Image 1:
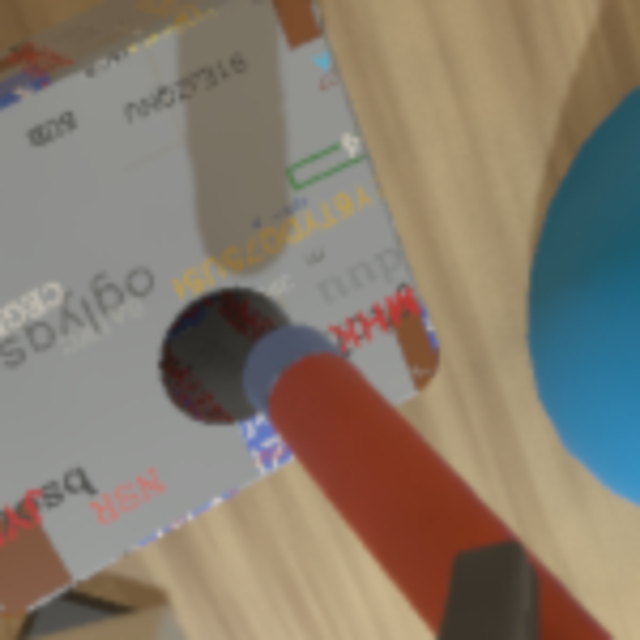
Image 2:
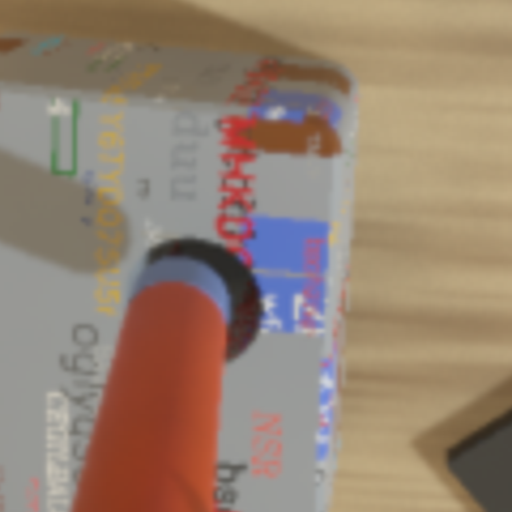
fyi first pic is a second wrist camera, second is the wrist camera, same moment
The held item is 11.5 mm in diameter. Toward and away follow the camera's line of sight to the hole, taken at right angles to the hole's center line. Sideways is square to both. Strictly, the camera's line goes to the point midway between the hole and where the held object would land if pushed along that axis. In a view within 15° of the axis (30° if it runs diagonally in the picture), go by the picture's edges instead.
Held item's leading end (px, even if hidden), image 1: (287, 367)
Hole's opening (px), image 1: (229, 357)
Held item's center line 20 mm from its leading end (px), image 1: (354, 444)
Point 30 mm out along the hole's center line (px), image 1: (311, 442)
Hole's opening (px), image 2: (193, 304)
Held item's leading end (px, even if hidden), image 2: (179, 300)
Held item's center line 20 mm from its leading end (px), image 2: (167, 368)
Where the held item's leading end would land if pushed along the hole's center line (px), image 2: (194, 272)
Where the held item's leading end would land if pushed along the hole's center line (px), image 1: (260, 341)

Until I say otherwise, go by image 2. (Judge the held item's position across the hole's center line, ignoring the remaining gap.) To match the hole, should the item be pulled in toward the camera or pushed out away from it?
Pushed out

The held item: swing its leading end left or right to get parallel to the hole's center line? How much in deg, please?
6° right

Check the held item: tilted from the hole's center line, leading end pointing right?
No

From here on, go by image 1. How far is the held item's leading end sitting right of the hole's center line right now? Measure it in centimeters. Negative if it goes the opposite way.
0.41
